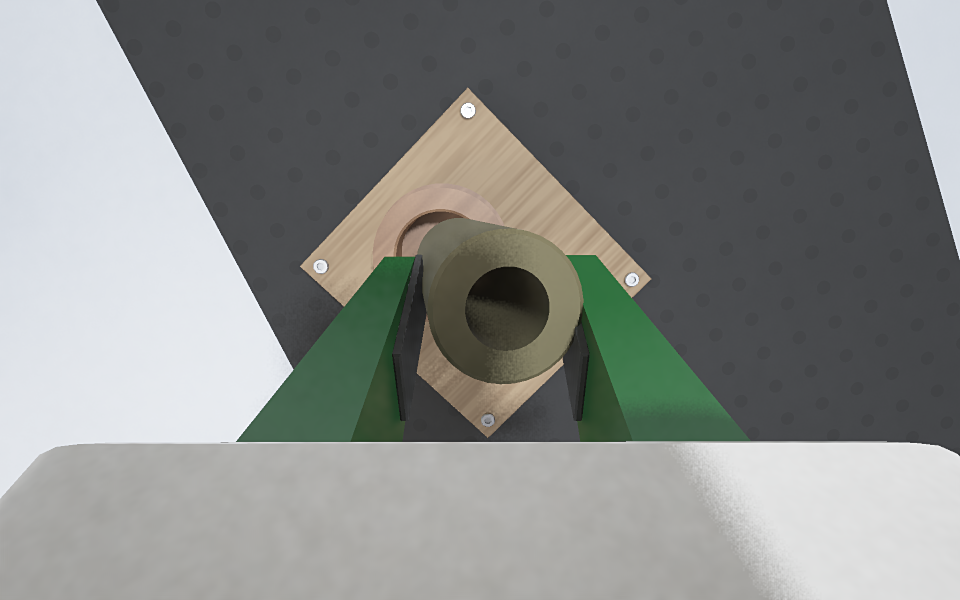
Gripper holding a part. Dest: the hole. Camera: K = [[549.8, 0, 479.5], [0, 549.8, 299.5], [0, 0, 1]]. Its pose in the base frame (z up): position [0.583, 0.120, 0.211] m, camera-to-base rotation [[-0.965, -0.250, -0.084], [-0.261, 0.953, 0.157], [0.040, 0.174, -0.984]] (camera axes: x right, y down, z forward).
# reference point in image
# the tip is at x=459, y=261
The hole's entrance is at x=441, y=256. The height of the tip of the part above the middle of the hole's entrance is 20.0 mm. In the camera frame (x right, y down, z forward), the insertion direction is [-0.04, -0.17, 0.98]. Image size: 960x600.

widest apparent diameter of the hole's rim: 90 px
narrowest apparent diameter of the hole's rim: 89 px
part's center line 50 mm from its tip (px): x=485, y=286
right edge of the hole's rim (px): x=486, y=256
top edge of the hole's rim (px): x=440, y=211
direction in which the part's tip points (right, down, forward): [-0.14, -0.17, 0.98]
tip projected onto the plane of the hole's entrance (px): x=459, y=254
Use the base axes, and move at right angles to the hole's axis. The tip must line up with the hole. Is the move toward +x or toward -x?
+x
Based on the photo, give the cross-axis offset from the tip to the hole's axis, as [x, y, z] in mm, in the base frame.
[5.4, 2.2, 0.0]
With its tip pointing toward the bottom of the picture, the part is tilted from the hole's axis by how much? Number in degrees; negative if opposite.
0
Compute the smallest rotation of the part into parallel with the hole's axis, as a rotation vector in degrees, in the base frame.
[-2, 5, 0]
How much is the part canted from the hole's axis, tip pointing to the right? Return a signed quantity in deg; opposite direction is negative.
-5
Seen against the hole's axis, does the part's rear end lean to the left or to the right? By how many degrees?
right, 5°
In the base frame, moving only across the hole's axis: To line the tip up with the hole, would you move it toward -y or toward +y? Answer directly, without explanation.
+y
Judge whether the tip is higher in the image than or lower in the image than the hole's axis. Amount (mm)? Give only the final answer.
higher, 0.7 mm
